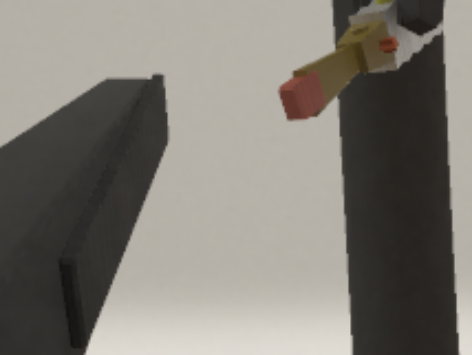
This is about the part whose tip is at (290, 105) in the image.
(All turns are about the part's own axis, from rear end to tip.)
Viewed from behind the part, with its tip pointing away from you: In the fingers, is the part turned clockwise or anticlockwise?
Anticlockwise
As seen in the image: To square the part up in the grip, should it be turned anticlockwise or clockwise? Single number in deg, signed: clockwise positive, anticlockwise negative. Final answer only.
-15
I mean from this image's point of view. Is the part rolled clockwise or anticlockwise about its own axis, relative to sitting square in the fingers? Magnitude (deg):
Clockwise, 15 degrees
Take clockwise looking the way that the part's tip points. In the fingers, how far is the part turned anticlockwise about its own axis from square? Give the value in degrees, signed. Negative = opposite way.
15
